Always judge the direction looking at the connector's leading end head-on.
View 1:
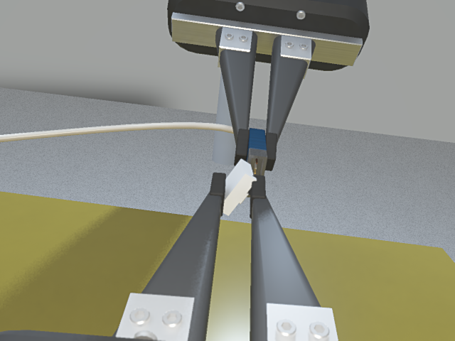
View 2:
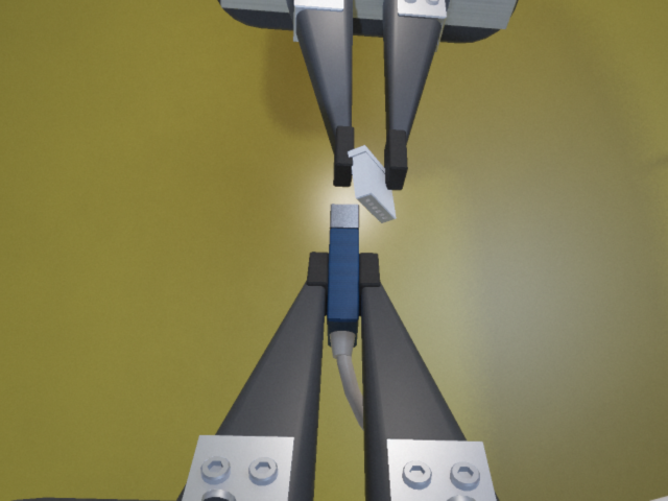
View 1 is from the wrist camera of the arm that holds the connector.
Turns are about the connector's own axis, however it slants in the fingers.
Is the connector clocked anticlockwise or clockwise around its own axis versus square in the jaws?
anticlockwise
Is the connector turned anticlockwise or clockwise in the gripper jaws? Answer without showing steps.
anticlockwise
